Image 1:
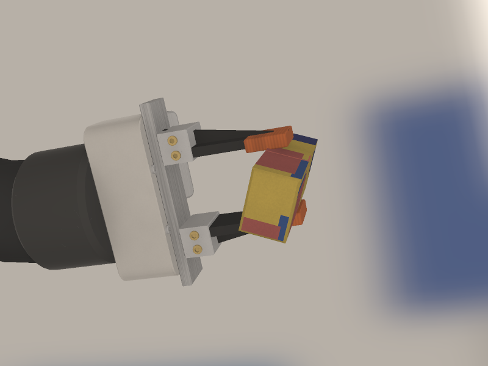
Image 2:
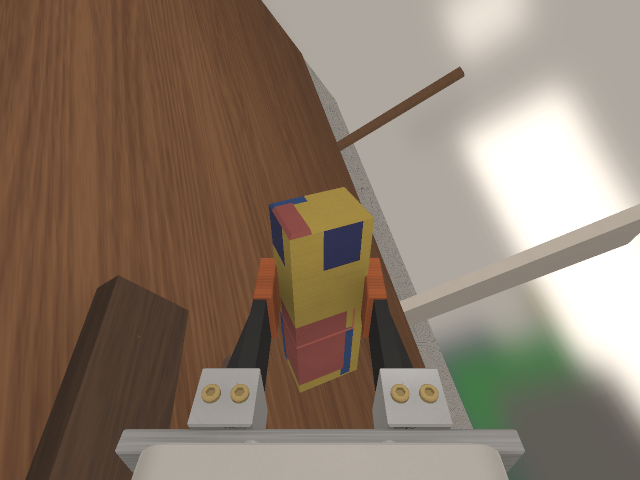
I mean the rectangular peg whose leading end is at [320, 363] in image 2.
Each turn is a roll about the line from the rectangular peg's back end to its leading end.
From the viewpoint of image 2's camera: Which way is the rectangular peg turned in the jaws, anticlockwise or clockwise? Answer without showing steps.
Anticlockwise
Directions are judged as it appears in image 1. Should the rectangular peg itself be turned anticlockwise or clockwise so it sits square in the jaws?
Anticlockwise
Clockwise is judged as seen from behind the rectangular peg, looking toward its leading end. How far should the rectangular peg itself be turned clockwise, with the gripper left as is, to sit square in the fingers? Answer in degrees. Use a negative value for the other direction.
24
